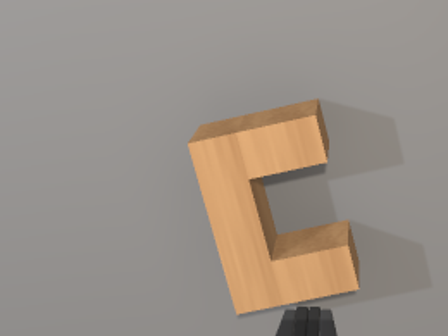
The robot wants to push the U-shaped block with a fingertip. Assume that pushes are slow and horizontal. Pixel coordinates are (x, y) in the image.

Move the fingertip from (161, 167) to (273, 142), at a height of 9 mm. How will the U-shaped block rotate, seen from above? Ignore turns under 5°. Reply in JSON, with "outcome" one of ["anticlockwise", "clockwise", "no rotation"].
{"outcome": "clockwise"}
